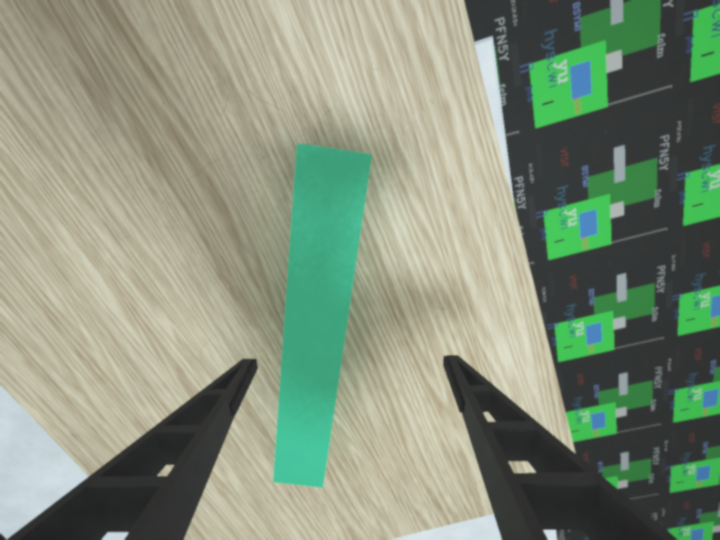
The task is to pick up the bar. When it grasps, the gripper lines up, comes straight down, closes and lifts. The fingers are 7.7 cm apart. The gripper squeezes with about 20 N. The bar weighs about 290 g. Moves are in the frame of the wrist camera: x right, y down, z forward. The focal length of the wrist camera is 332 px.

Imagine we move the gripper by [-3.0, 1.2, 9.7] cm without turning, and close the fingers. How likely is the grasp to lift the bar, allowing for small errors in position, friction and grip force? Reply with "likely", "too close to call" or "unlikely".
likely
